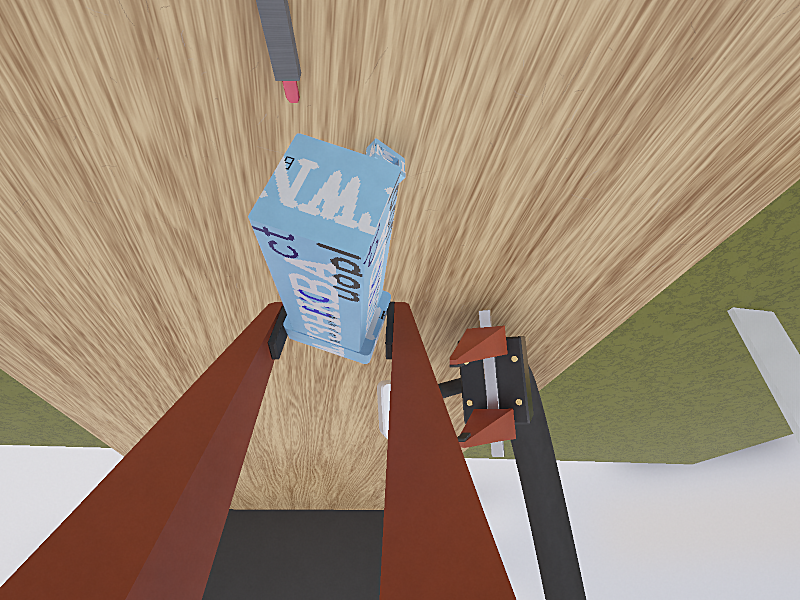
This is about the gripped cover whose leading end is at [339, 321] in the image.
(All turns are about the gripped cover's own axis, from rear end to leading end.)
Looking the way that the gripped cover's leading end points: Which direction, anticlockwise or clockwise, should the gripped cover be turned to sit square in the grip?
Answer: Anticlockwise
